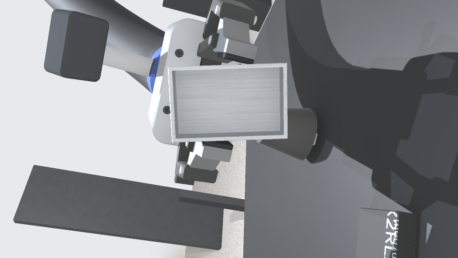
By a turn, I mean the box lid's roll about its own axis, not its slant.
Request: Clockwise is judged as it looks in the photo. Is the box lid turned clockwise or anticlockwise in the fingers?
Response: Anticlockwise
